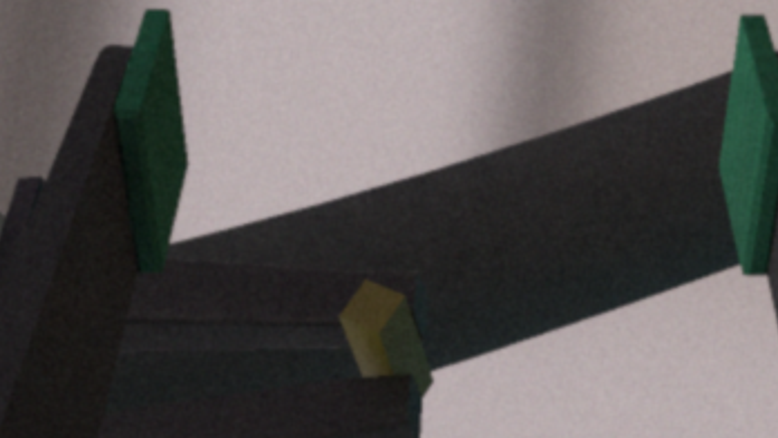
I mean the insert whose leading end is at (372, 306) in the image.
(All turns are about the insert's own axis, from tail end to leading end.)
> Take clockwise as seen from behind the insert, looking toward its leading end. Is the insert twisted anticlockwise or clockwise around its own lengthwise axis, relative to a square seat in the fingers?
Anticlockwise
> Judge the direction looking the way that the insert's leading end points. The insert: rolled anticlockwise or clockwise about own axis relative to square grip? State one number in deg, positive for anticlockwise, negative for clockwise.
29
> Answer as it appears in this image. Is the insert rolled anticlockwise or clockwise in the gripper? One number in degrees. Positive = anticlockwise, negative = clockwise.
-29
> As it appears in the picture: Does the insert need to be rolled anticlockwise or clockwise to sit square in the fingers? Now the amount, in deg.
Anticlockwise, 29°
